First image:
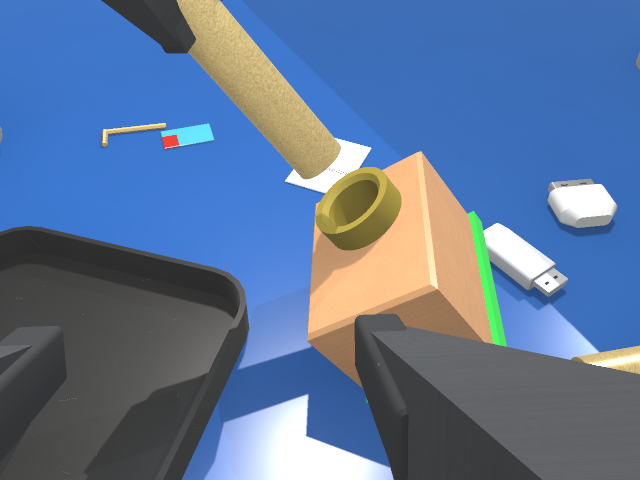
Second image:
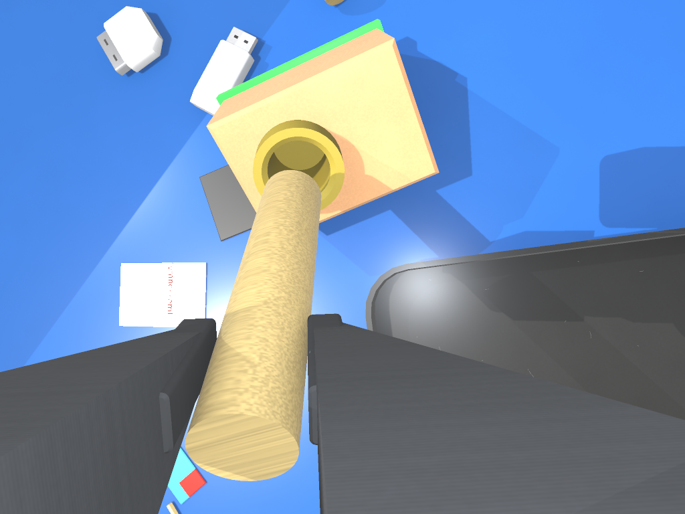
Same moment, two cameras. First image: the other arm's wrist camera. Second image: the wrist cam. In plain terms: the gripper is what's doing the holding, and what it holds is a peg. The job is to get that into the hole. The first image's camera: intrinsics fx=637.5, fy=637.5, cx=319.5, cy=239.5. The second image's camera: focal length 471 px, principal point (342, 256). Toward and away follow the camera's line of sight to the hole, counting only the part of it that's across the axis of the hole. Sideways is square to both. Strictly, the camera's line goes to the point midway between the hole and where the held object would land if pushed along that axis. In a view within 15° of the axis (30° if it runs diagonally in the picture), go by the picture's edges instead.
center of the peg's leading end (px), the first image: (320, 161)
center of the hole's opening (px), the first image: (350, 199)
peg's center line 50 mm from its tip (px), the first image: (230, 57)
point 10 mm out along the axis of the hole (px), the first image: (335, 183)
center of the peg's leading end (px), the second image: (292, 196)
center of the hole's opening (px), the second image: (299, 173)
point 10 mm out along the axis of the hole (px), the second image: (299, 183)
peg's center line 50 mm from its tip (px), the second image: (273, 292)
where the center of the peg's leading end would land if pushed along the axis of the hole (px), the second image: (293, 175)
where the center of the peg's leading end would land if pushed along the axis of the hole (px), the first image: (350, 195)
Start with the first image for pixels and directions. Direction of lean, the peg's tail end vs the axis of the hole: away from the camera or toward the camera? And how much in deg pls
away, 6°
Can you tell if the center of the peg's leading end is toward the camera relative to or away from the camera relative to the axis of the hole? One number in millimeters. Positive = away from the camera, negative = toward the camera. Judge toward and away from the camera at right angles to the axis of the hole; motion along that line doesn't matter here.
2
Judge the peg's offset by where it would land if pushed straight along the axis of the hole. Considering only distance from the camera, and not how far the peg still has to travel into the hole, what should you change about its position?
Move it closer to the camera
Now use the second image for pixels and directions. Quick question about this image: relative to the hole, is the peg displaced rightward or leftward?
It's displaced leftward.
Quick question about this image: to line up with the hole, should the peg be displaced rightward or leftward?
It should be displaced rightward.
